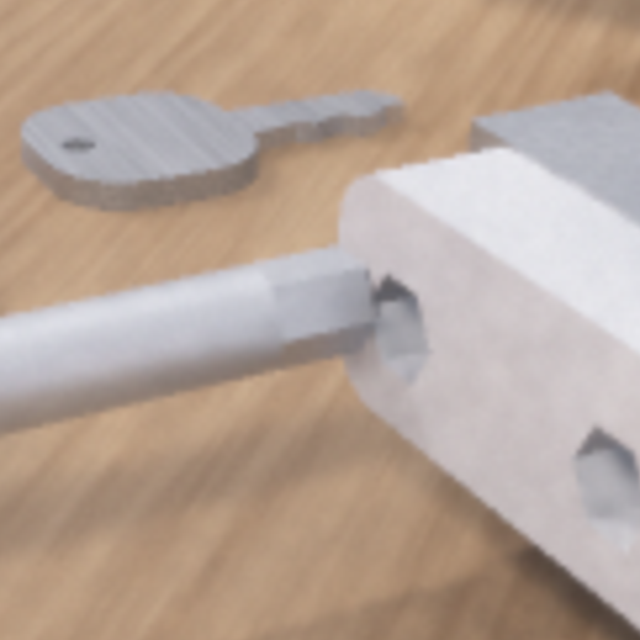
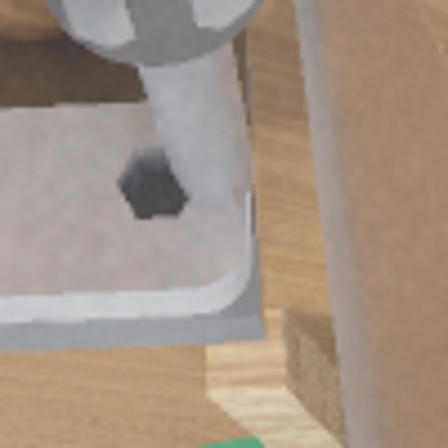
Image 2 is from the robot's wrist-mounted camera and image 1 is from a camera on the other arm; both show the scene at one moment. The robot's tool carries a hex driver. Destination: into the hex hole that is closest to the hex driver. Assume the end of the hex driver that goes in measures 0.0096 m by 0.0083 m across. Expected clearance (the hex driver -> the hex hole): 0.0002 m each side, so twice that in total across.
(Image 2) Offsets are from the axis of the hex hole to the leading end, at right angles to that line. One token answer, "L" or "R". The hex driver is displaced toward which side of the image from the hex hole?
R
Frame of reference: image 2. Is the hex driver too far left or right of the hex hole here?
right
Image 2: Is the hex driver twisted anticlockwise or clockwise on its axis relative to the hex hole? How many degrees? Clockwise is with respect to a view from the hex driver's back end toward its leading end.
clockwise, 0.4°
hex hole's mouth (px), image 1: [399, 329]
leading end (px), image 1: [354, 297]
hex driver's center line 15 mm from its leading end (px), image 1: [204, 330]
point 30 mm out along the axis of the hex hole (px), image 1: [84, 402]
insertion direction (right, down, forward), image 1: [0.89, -0.19, 0.42]
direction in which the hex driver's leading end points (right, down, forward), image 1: [0.89, -0.19, 0.42]
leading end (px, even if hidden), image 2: [216, 177]
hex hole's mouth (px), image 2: [157, 181]
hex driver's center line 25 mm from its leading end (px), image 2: [199, 113]
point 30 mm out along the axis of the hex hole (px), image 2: [128, 102]
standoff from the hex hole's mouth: 0.2 mm
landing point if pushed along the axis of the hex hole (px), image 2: [216, 178]
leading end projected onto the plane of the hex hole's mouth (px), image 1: [356, 296]
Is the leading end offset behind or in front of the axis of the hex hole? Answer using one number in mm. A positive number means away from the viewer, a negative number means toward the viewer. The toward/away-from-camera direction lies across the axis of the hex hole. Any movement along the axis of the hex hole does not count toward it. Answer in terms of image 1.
6.2
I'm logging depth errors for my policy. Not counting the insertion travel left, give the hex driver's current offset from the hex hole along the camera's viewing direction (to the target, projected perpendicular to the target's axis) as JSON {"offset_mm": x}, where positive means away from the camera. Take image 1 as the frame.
{"offset_mm": 6.2}
